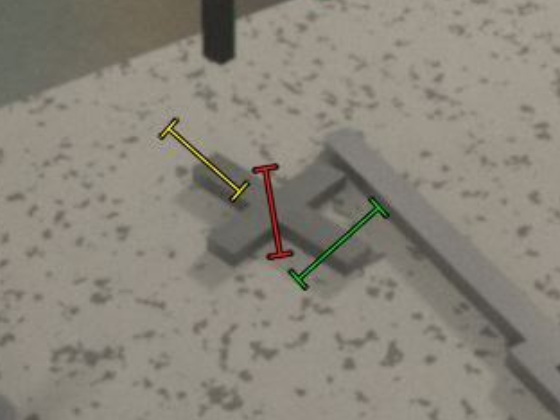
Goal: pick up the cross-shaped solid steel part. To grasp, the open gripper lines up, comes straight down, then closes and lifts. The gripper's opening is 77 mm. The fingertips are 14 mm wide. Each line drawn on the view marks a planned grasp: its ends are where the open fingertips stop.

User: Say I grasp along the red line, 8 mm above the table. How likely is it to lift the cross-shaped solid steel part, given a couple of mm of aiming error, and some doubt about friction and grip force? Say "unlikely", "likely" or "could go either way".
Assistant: likely
